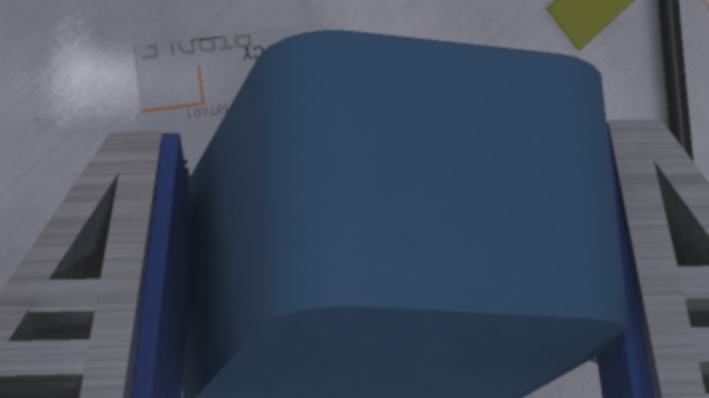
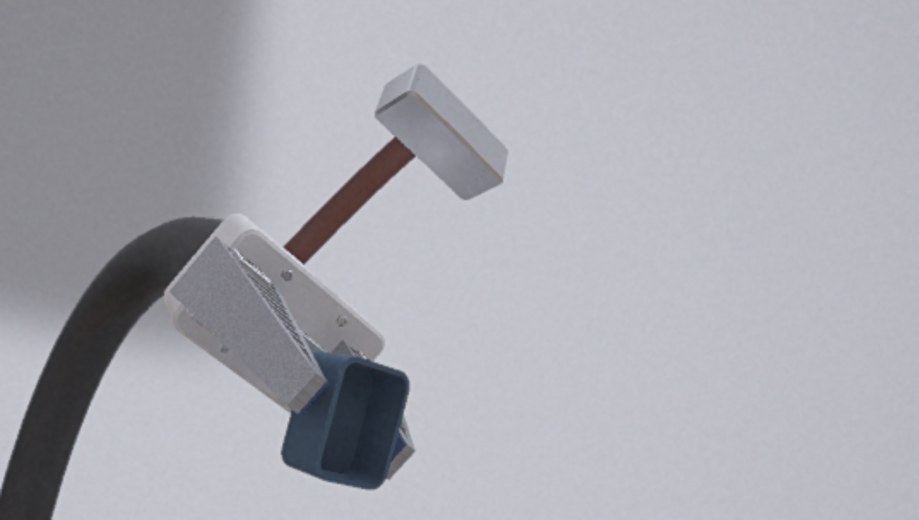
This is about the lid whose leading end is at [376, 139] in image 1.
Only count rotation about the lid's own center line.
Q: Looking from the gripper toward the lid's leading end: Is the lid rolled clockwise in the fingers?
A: yes

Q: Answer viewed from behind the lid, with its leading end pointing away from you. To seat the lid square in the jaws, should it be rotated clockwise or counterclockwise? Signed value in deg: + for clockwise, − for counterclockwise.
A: -19

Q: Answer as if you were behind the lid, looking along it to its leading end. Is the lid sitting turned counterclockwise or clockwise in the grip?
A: clockwise

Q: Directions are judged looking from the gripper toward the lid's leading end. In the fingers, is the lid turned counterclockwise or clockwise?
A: clockwise
